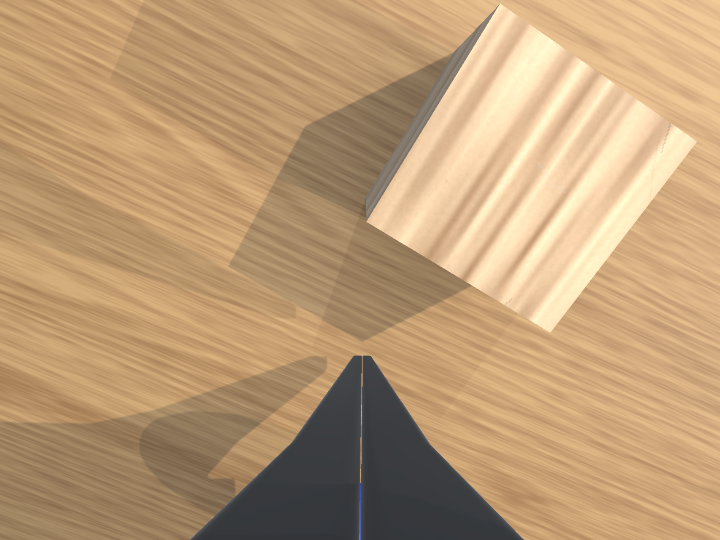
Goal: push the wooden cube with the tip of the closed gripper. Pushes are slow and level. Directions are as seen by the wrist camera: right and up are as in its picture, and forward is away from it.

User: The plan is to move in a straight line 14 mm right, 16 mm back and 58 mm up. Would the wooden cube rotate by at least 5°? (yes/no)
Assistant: yes

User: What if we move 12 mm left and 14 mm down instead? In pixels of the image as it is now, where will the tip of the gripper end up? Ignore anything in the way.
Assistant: [322, 409]

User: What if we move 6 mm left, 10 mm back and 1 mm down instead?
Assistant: [342, 374]

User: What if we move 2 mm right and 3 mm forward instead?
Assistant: [367, 360]
